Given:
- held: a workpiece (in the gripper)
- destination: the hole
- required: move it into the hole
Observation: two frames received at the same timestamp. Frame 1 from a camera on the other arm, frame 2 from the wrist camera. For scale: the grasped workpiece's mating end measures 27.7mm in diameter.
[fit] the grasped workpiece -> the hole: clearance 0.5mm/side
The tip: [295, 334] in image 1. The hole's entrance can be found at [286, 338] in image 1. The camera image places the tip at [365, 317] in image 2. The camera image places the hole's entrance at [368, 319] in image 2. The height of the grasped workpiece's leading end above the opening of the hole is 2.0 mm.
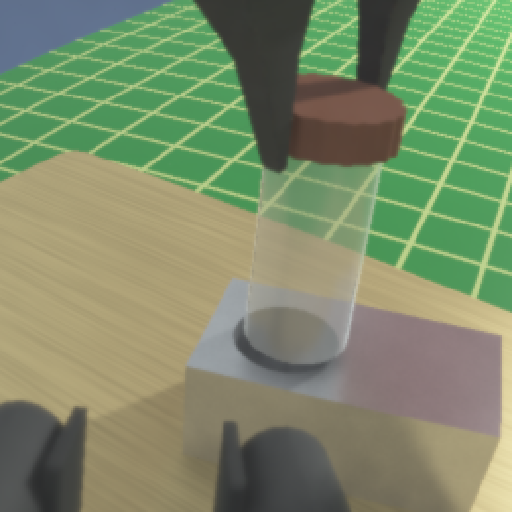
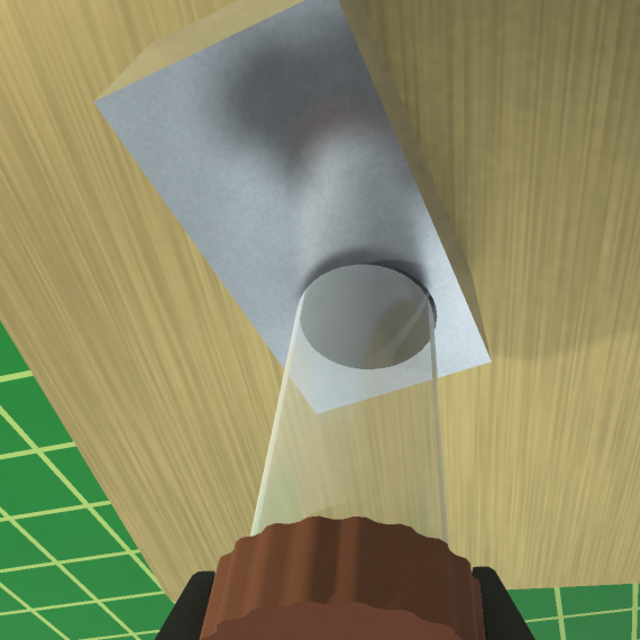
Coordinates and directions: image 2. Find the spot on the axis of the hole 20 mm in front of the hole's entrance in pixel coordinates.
[368, 389]
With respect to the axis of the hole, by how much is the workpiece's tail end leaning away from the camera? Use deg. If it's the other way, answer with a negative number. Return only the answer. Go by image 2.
-0.3
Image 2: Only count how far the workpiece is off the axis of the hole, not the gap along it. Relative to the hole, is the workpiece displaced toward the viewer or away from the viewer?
Toward the viewer
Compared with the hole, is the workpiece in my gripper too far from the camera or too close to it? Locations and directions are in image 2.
It's too close to the camera.
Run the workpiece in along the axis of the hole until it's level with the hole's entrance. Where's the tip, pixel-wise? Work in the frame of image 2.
[365, 311]
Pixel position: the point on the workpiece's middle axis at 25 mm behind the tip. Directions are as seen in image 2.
[359, 409]
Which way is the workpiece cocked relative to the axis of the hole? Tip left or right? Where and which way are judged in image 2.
right
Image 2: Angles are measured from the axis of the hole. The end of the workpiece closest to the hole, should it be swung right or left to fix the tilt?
It should be swung left.
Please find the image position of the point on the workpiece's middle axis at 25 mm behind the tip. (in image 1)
[308, 255]
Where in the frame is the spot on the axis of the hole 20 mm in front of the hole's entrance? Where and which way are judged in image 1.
[294, 277]
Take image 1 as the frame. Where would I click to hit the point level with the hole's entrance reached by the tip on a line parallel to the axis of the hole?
[294, 340]
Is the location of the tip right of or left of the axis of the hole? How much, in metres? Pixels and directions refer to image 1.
0.002 m right
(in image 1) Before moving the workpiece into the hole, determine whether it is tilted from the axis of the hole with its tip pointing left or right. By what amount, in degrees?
1.3 degrees left
